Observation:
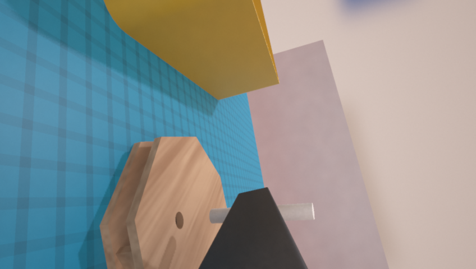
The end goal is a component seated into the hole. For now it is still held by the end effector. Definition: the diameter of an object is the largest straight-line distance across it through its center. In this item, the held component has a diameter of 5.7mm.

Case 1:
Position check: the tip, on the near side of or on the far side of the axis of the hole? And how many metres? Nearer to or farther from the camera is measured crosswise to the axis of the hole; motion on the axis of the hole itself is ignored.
Far side, 0.0014 m
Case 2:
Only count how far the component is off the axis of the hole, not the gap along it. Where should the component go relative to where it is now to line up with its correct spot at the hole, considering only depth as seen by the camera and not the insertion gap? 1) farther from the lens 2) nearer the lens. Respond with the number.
2
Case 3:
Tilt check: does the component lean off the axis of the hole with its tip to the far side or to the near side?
Far side
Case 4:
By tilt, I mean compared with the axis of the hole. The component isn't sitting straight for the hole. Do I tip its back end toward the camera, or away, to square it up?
Away
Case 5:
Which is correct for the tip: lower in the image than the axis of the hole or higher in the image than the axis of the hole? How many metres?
Lower, 0.0005 m
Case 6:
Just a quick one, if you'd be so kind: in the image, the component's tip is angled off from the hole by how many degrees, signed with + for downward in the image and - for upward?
-6°
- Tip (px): [212, 216]
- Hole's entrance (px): [179, 220]
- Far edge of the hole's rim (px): [183, 219]
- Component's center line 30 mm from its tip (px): [286, 212]
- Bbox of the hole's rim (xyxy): [175, 211, 183, 229]
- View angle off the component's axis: 64°
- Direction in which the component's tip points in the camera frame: [-0.94, 0.14, 0.32]
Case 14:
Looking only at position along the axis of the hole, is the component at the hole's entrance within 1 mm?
No
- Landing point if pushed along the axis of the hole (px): [181, 221]
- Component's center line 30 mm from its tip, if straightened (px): [285, 203]
